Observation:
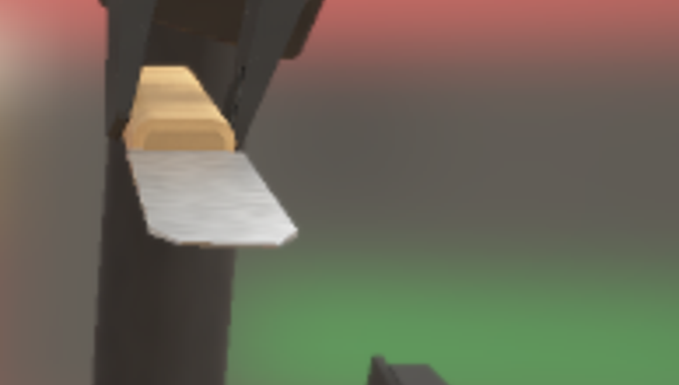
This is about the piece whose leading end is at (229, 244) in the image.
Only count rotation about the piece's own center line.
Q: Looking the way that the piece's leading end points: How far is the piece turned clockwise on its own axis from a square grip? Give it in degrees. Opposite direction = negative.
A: 15
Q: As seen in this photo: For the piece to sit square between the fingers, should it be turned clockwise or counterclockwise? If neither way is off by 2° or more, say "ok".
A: Clockwise
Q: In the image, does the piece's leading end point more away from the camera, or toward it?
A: Toward
